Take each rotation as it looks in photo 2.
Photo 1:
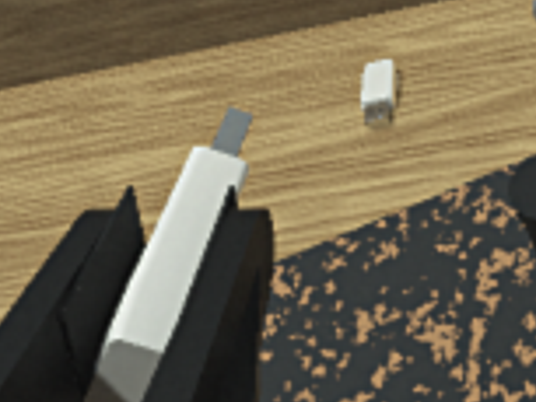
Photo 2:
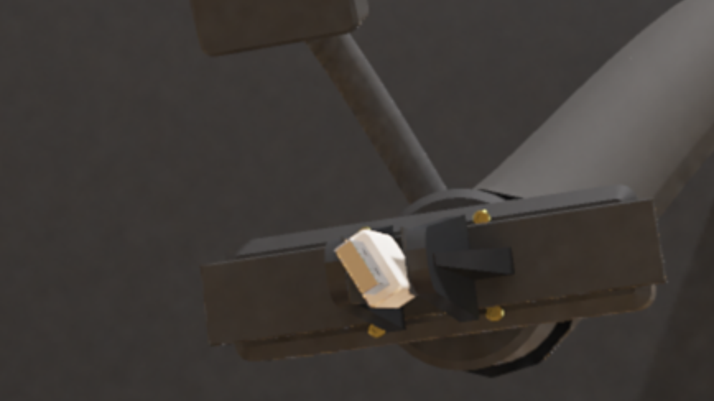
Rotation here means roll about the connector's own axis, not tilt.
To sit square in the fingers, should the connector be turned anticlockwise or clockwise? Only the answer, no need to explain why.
clockwise
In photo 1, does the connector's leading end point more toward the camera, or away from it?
away
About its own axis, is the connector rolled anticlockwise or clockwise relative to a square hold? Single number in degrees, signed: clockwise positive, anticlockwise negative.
-26
